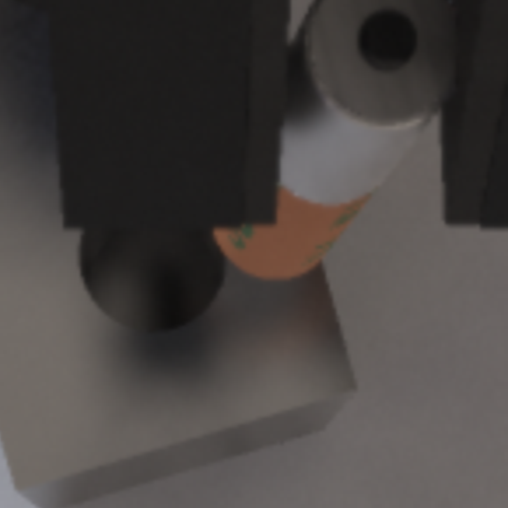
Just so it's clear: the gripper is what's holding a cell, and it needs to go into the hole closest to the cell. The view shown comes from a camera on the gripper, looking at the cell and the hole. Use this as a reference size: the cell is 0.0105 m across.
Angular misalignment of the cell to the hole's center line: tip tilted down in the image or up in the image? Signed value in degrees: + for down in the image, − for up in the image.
4
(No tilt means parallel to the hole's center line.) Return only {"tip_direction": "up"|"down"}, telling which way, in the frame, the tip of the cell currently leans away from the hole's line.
{"tip_direction": "down"}
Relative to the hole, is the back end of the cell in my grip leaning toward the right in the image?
Yes
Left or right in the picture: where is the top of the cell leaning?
Right
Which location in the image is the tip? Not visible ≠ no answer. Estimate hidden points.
(273, 215)
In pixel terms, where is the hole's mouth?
(153, 255)
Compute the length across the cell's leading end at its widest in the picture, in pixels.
126 px
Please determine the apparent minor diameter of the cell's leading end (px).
121 px
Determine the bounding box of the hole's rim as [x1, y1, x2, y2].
[79, 179, 227, 331]
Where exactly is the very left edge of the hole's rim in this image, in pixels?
(78, 255)
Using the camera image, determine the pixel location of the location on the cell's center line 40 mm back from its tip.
(372, 63)
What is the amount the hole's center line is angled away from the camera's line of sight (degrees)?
8°
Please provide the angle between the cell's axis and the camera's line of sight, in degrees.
16°
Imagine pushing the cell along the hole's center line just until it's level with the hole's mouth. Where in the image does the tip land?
(264, 254)
